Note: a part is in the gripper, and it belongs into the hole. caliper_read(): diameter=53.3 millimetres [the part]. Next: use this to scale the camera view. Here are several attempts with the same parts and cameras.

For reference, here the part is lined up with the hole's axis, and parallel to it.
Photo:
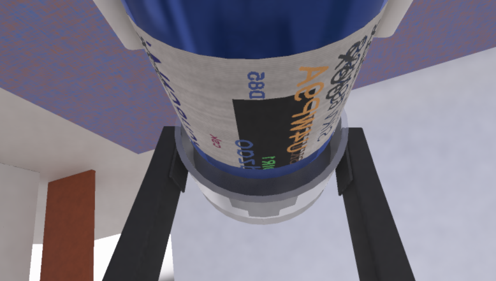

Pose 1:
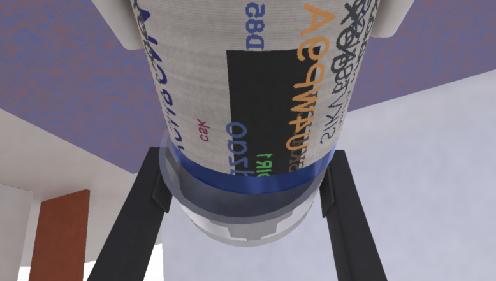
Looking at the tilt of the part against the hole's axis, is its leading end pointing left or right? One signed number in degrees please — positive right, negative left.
-3.0
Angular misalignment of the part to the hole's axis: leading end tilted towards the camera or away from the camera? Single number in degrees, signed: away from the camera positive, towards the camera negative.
-13.3

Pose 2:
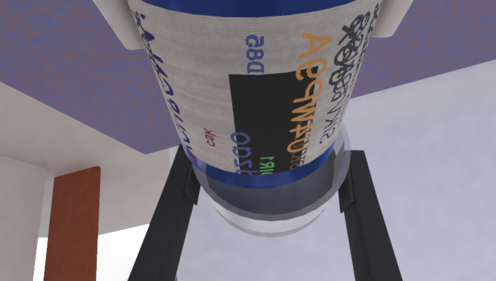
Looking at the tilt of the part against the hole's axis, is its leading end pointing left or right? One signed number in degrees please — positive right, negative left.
-0.9
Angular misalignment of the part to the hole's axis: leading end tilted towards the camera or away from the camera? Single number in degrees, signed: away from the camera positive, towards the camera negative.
-10.3

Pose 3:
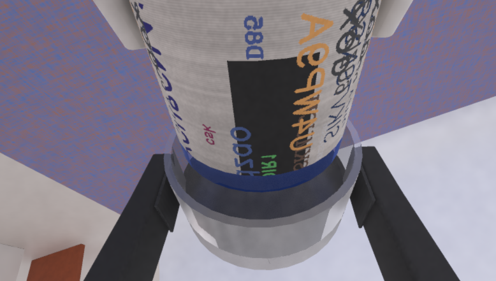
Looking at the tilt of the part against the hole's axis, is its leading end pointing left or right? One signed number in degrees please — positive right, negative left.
-0.9
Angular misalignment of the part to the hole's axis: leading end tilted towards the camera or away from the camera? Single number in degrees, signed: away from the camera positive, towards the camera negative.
-0.1

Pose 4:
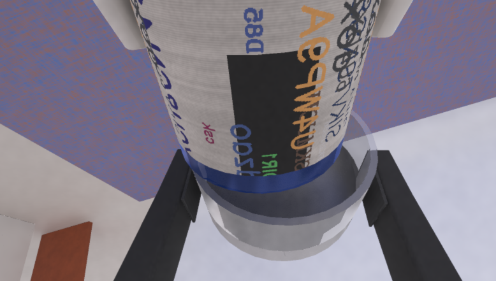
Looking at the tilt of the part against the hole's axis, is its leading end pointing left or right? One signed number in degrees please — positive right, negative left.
0.2
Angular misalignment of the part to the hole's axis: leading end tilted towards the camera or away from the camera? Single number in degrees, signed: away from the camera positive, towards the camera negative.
-5.1

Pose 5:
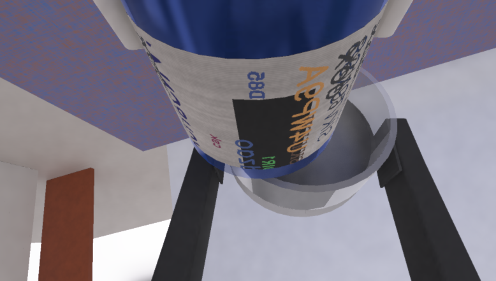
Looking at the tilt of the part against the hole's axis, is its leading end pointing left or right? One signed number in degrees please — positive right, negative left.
0.6
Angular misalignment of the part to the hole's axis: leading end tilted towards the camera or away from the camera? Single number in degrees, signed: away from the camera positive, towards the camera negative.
-0.1

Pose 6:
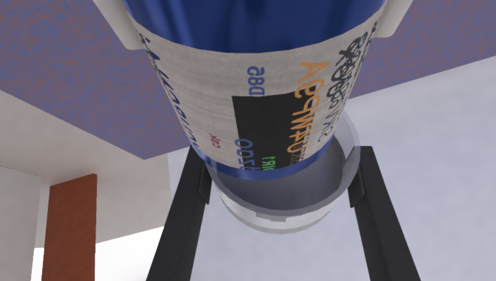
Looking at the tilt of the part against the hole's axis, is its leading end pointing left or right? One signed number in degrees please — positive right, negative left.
0.0
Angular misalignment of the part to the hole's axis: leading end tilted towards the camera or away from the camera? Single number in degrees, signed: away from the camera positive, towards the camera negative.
-0.8
